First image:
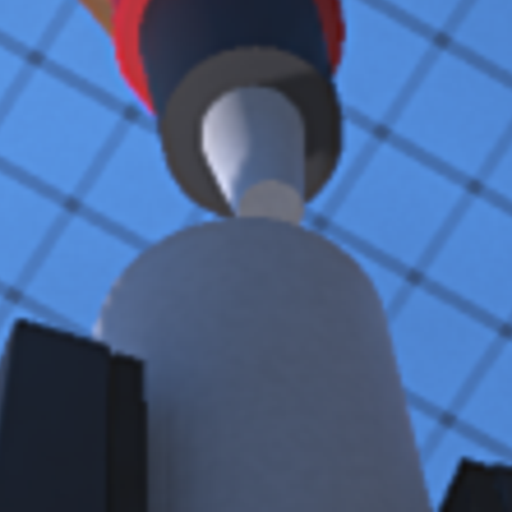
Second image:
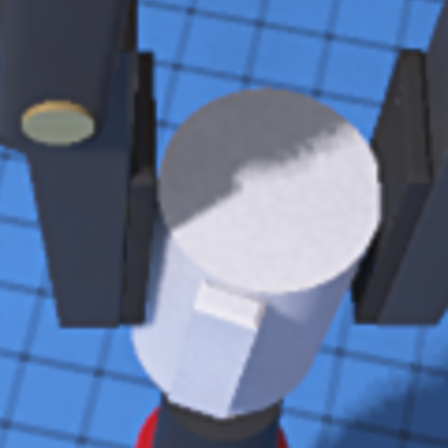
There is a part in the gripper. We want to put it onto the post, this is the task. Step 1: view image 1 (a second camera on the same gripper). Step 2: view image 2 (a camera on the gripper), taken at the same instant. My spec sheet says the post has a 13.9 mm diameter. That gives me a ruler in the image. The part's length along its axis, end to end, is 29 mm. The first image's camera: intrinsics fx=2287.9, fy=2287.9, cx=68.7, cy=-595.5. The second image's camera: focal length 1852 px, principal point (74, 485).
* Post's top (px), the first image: (270, 211)
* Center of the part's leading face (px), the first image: (240, 341)
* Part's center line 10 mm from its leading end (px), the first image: (257, 461)
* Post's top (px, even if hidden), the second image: (232, 335)
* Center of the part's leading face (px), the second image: (225, 326)
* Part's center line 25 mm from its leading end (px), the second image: (263, 208)
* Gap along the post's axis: 9.2 mm
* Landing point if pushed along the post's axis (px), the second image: (218, 373)
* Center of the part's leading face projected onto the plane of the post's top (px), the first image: (226, 263)
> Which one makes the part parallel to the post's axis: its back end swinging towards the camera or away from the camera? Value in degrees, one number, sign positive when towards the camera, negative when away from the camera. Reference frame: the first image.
8
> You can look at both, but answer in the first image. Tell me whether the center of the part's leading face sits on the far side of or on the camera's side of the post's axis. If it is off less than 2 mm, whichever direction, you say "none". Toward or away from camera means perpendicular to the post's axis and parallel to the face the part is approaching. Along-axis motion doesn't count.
Far side
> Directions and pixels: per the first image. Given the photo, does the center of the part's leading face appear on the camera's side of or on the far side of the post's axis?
Far side
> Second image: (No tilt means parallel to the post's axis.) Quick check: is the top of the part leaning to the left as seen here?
No.
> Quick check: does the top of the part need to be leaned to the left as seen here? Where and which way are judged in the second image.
Yes.
